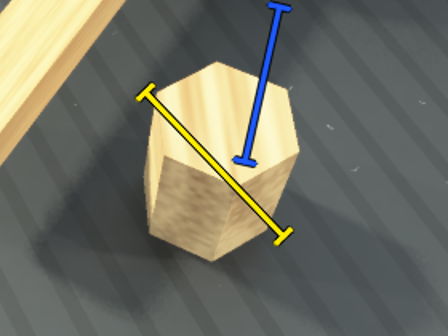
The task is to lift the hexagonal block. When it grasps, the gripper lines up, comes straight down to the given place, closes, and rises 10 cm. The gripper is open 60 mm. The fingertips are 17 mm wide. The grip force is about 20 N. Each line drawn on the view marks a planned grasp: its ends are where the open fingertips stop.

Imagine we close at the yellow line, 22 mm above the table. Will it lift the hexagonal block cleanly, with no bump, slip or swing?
Yes.
